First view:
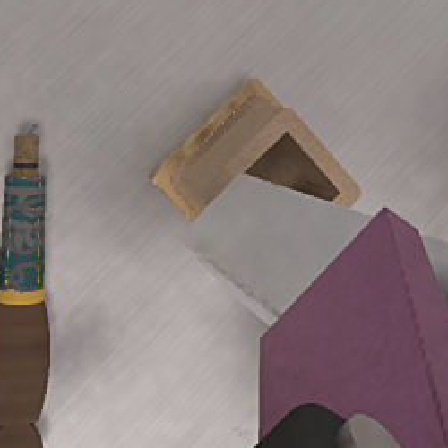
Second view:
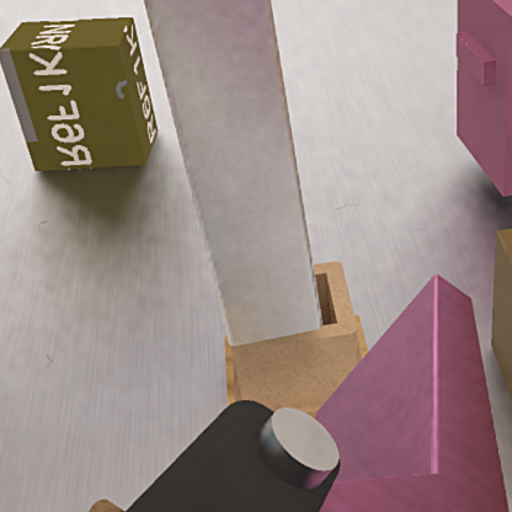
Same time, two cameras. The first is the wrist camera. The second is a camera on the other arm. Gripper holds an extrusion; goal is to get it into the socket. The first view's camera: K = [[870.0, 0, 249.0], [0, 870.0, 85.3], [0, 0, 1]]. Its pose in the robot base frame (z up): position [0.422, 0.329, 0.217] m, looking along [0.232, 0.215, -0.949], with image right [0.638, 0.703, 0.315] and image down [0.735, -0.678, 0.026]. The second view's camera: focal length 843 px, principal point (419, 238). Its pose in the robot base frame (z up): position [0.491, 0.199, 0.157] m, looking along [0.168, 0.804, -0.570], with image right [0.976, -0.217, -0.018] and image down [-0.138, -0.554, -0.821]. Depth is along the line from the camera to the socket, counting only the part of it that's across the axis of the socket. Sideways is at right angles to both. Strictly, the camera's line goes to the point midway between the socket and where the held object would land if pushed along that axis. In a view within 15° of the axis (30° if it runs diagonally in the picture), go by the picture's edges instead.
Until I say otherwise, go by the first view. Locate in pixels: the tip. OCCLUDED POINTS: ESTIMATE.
(241, 236)
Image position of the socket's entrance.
(284, 192)
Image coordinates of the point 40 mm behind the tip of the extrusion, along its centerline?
(307, 274)
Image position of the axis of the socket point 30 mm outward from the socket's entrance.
(337, 213)
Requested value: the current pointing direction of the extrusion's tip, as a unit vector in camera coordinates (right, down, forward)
[-0.29, 0.00, 0.96]
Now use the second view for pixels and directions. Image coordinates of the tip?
(272, 308)
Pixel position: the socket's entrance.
(290, 303)
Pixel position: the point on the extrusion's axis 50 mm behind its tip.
(230, 101)
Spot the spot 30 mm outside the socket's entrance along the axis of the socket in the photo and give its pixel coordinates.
(276, 198)
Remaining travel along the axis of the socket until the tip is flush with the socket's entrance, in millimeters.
11 mm
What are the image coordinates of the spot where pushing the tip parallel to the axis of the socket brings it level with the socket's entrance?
(277, 347)
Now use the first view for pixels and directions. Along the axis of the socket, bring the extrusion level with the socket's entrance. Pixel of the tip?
(225, 226)
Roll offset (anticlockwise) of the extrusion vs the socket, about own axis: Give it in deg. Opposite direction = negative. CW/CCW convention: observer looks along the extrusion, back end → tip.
1
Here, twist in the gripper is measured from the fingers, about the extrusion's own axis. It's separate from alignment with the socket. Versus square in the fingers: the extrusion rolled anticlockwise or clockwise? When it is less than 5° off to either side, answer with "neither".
Clockwise
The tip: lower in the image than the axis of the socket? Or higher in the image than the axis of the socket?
Lower
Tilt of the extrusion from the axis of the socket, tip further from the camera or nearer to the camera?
Further
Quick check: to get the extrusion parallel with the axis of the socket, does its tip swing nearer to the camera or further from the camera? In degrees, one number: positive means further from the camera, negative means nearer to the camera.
-2
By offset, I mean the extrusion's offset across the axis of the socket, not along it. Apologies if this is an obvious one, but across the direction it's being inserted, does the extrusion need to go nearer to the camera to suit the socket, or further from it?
further
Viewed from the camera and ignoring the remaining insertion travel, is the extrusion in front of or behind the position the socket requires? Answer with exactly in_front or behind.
in_front
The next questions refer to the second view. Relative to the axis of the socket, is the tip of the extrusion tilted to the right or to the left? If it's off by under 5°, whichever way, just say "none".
none
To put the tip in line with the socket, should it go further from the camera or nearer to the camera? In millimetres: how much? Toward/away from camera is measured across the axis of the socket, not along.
Further, 15 mm
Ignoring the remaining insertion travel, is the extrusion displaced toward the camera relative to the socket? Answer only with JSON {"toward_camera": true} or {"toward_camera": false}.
{"toward_camera": true}
